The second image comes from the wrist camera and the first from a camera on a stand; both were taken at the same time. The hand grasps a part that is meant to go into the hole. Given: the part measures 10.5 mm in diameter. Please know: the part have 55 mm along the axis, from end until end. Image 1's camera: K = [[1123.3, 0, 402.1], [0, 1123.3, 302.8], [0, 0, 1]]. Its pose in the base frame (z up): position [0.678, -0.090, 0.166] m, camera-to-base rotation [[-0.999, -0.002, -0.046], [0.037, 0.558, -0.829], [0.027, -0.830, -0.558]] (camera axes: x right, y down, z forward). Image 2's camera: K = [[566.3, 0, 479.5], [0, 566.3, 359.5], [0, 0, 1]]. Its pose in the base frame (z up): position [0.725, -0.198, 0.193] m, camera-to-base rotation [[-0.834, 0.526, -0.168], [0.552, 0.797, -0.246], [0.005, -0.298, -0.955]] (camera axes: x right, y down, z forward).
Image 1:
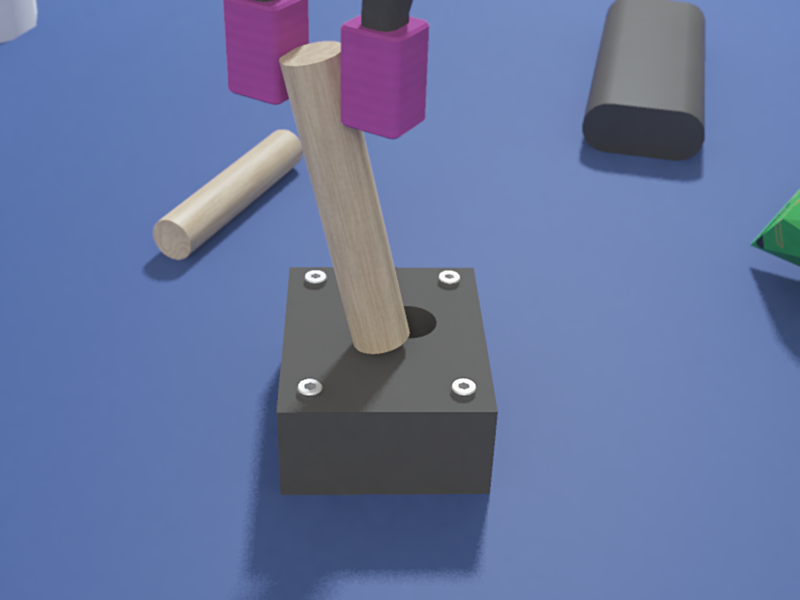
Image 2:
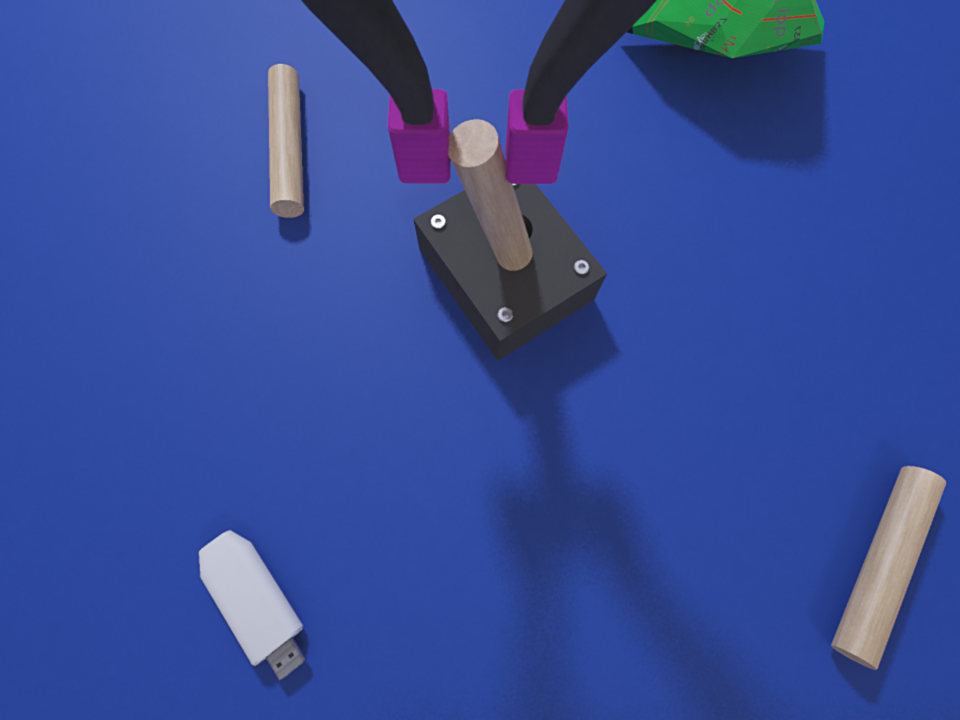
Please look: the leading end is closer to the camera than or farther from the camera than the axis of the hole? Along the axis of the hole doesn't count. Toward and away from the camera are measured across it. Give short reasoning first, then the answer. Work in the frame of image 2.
Image 2: leading end at [514, 253], hole at [514, 228]
Image 1: leading end at [381, 337], hole at [408, 321]
Let g be the gap along the axis, d the offset away from image 2's camera, and s the offset to the right in image 2
s ≈ 0.8 mm
In image 2 it looks -7.0 mm out along the axis: 0.51 g + 0.86 d = -7.0
In image 1 it looks -3.0 mm out along the axis: 0.82 g + 0.45 d - 0.35 s = -3.0
Solving: g = 1.7 mm, d = -9.2 mm
So: closer
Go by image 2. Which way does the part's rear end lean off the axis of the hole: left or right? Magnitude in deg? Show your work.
Leading end at [514, 253]
50 mm back along its center line: [477, 157]
If it were straight, that would be at [529, 138]
The difference has a component of 49.3 px left
At about 4.82 px/mm, that's 49.3 / 4.82 = 10.2 mm
Its rear end leans asin(10.2 / 50) = 12° that way, so its leading end points right
So: left, 12°
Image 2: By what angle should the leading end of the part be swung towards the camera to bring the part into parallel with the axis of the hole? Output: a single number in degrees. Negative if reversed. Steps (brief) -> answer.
Leading end at [514, 253]
50 mm back along its center line: [477, 157]
If it were straight, that would be at [529, 138]
The difference has a component of 20.1 px closer to the camera
At about 4.07 px/mm, that's 20.1 / 4.07 = 4.9 mm
Its rear end leans asin(4.9 / 50) = 6° that way, so its leading end points farther from the camera
So: 6
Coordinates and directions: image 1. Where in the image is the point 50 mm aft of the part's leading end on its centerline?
[318, 82]
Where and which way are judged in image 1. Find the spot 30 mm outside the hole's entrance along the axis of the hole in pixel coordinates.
[413, 182]
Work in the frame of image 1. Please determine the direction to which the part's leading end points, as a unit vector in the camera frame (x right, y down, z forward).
[0.19, 0.84, 0.50]
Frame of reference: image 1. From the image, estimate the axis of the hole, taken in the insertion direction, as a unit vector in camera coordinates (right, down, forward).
[-0.03, 0.83, 0.56]
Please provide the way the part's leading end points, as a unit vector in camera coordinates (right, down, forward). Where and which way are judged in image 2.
[0.21, 0.22, 0.95]
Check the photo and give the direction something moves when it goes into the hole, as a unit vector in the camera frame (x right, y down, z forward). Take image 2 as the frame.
[0.00, 0.30, 0.95]
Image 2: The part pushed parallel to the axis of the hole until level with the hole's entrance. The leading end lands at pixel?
[514, 256]
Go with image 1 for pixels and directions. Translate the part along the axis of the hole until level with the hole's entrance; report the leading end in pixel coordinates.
[381, 344]
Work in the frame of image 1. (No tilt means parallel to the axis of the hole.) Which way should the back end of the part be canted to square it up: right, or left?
It should be canted right.
